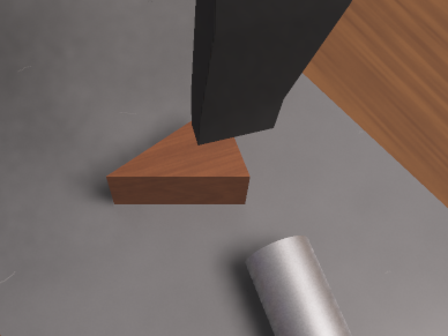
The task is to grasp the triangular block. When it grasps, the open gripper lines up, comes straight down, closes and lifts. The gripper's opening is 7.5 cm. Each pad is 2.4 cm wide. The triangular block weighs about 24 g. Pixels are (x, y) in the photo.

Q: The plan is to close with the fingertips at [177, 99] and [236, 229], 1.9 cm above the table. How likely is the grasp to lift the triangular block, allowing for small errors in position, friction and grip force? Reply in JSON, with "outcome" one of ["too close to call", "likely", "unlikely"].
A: {"outcome": "likely"}
